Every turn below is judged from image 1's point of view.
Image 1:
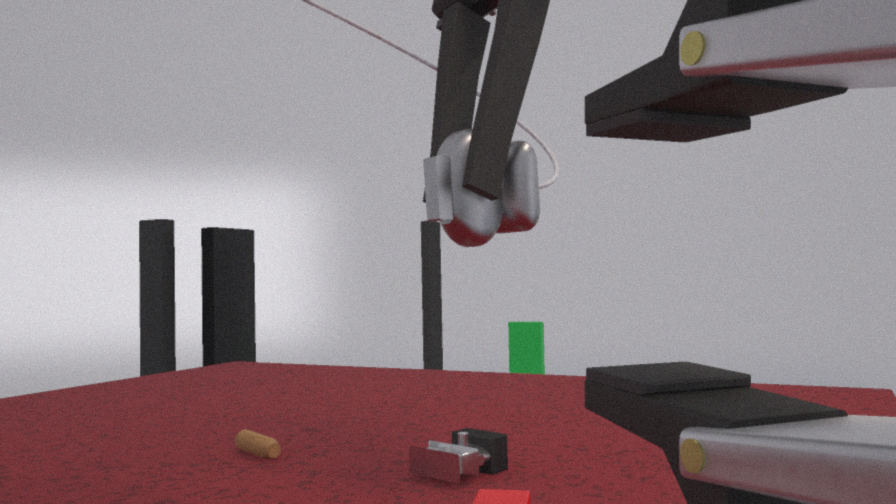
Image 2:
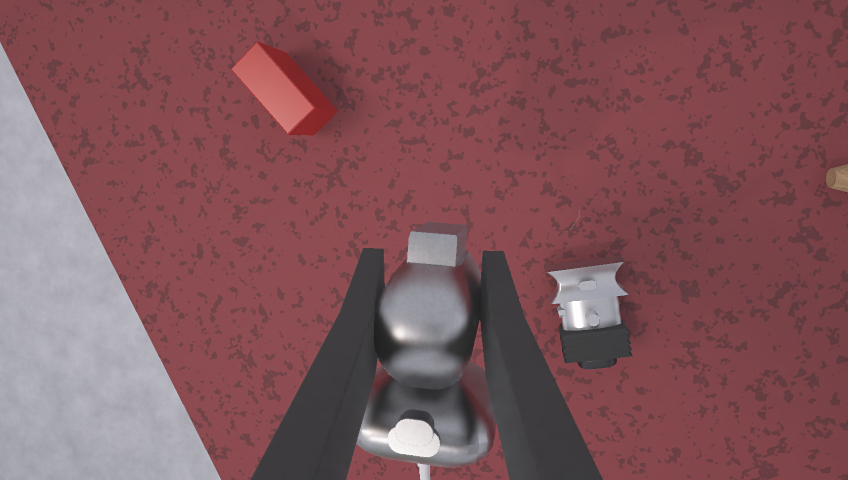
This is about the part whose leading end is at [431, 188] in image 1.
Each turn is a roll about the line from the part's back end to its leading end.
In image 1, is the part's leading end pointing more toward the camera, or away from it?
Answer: toward
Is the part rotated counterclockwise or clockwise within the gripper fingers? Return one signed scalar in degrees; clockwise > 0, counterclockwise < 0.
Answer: 8
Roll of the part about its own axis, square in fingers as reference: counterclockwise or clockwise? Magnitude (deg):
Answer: clockwise, 8°
